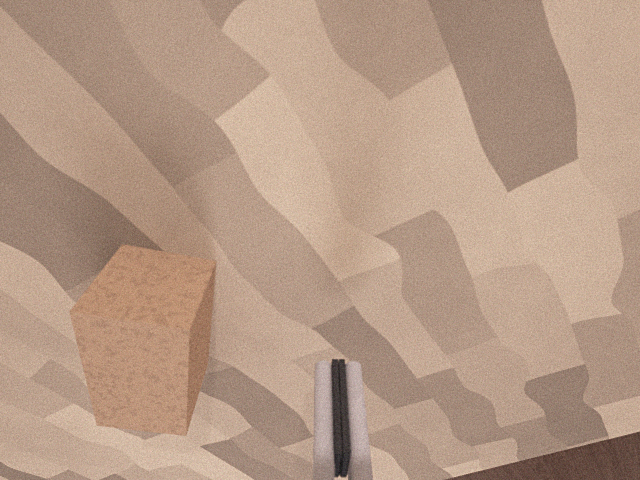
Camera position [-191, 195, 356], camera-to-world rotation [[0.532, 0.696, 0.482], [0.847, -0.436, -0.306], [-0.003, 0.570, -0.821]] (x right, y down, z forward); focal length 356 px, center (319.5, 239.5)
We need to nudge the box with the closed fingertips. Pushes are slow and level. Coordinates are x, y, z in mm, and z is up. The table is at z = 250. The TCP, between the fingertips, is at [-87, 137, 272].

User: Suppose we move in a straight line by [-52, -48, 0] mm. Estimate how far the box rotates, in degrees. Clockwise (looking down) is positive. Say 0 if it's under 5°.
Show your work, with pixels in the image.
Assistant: The push goes from [337, 371] to [146, 338].
In the image, it goes mostly left.
The center of mass is at [155, 344]. Projected to the push's height, it's at [149, 357].
The push's line passes above the center of mass.
Pushing left, above the center of mass, turns it counterclockwise.
Answer: -34

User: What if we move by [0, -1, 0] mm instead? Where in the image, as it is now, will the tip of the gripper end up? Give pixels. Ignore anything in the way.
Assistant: [335, 372]

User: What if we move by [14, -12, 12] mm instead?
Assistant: [330, 427]

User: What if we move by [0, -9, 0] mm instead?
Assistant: [317, 378]

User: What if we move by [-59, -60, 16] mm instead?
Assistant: [80, 379]

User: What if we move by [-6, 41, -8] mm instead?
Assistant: [426, 304]

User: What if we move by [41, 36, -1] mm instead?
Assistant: [464, 393]
